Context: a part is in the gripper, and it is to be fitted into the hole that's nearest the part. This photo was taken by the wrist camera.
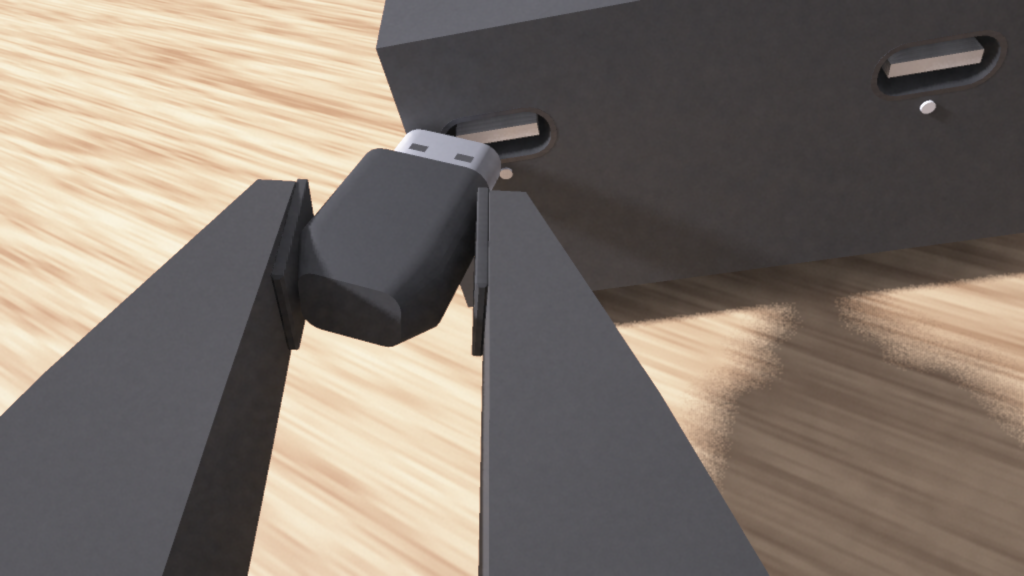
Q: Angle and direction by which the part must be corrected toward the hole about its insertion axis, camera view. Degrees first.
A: 15° counterclockwise

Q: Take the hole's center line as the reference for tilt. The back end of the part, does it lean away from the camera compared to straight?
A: No

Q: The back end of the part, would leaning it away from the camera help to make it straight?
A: Yes

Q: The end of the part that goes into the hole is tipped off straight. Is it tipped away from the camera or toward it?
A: away

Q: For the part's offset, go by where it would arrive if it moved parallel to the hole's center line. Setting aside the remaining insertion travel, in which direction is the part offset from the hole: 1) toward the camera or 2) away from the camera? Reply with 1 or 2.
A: 2

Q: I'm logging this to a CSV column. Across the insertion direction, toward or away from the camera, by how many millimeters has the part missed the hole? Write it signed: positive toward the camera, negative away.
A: -1.9

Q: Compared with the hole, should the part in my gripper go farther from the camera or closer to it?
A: It should go closer to the camera.

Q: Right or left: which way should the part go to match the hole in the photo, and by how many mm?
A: Right, 6.8 mm

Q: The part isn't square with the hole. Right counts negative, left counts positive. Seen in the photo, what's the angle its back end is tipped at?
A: 17°

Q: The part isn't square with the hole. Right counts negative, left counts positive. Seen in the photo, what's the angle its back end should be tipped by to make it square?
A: -17°
